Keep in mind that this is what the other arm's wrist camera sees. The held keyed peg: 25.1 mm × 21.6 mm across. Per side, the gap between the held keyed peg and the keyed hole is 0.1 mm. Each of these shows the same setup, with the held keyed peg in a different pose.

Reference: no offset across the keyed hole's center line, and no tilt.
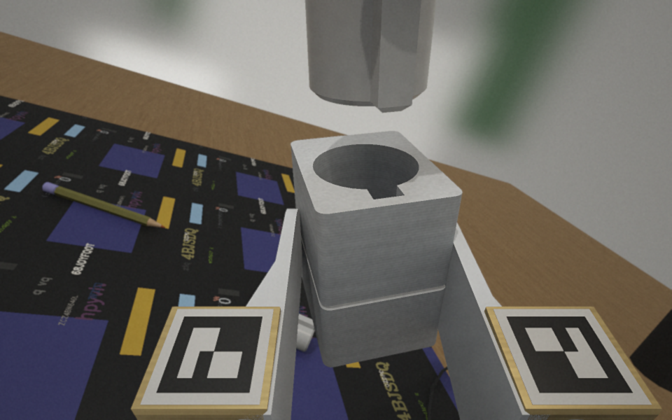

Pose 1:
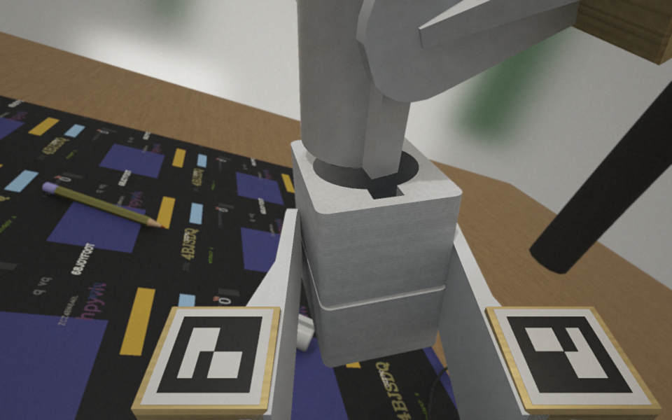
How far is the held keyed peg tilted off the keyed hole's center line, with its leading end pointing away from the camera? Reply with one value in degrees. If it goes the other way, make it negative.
13
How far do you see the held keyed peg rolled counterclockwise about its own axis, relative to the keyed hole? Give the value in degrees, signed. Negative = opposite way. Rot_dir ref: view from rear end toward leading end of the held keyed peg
11
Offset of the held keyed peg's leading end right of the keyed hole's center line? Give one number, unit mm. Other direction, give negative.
-3
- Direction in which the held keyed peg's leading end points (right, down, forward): [-0.03, 0.71, 0.71]
